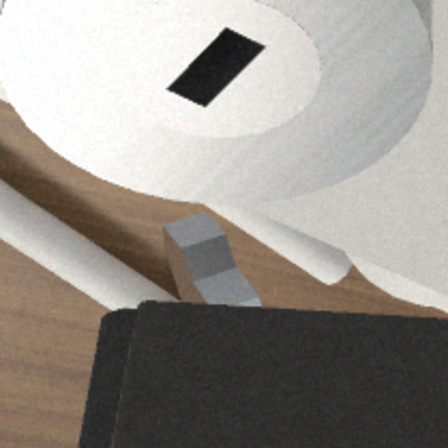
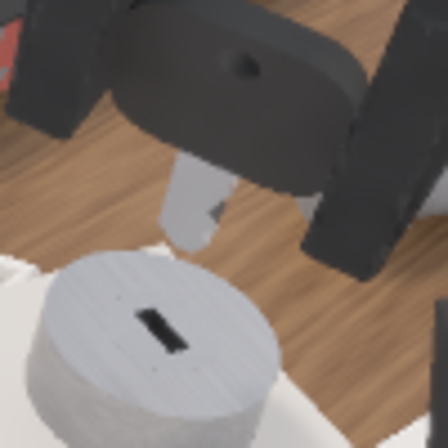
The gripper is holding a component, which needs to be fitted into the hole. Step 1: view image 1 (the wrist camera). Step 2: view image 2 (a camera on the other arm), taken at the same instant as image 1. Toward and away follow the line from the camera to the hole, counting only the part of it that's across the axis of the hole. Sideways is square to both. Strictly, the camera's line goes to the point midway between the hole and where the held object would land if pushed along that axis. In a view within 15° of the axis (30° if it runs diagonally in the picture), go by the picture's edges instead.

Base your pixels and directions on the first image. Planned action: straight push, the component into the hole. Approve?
No. Tilt the component's back end 24° left and 4° farther from the camera, pivoting on its tip. Roll it 34° clockwise, as seen from its back end. Shift the component 1.0 mm right and 0.7 mm closer to the camera. Then push it straight in.
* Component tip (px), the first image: (185, 229)
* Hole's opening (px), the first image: (215, 67)
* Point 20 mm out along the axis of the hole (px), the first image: (194, 352)
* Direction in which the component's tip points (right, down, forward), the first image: [-0.41, -0.67, 0.62]
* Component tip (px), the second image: (187, 240)
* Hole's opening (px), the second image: (161, 330)
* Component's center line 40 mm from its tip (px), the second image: (253, 27)
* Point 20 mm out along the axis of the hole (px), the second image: (212, 183)
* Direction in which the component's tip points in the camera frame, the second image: [0.01, 0.57, 0.82]
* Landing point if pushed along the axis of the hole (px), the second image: (159, 322)
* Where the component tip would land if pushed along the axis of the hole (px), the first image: (198, 74)
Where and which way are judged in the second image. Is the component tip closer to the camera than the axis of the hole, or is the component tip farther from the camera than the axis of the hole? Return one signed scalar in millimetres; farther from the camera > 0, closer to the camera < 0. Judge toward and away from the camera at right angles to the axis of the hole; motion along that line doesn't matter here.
1.1
